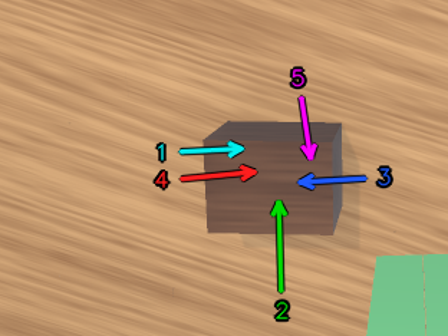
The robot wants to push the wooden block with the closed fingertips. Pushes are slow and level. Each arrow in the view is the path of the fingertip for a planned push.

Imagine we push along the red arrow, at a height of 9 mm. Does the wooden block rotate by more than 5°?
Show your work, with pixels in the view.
The push goes from [182, 178] to [253, 172].
In the view, it goes mostly right.
The center of mass is at [277, 175]. Projected to the push's height, it's at [281, 169].
The push's line passes through the center of mass.
Pushing right, through the center of mass, slides it with almost no turn.
Answer: No.
